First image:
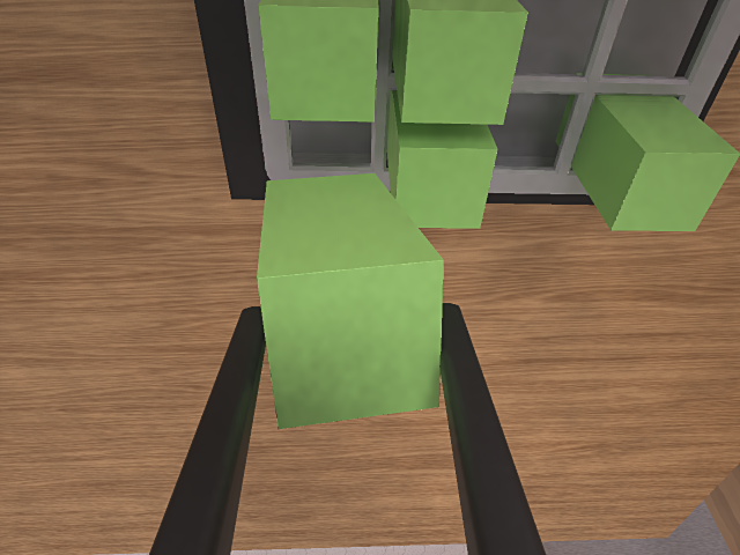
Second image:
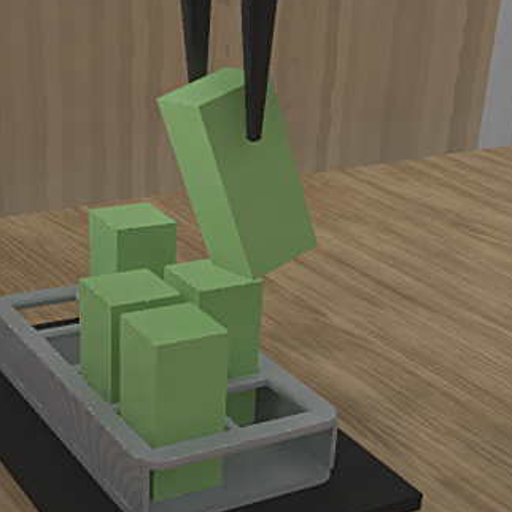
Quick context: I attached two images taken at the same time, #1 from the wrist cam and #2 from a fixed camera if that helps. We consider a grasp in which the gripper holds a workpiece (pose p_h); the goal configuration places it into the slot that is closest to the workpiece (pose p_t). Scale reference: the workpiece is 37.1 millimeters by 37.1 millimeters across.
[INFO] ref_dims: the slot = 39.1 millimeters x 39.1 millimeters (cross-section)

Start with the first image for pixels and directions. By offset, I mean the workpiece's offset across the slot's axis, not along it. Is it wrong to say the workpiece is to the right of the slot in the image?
No

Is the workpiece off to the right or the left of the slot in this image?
The right

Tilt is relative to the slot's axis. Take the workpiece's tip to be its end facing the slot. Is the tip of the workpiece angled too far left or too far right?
Too far left

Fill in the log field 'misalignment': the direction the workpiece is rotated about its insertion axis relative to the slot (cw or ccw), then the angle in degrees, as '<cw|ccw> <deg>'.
ccw 2.0

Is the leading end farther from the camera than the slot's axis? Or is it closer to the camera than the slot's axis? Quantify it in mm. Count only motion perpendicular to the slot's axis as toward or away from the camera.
0.2 mm farther

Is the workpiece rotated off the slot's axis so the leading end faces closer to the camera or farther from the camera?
farther
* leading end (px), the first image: [325, 228]
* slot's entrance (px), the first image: [330, 131]
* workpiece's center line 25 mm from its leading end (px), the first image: [331, 253]
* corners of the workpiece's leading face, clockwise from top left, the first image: [266, 180], [374, 173], [377, 270], [278, 279]
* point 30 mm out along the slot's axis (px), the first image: [327, 163]
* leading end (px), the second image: [264, 255]
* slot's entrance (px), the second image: [255, 400]
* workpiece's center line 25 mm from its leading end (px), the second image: [249, 206]
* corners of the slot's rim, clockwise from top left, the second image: [201, 391], [267, 376], [309, 409], [241, 425]
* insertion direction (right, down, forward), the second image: [-0.07, 0.87, 0.49]
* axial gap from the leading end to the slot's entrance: 75.6 mm
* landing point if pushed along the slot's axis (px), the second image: [254, 399]
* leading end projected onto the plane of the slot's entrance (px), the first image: [333, 132]

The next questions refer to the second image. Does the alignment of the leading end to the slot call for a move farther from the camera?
no

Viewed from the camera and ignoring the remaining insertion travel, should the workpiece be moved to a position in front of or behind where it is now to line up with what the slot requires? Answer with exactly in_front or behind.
in_front
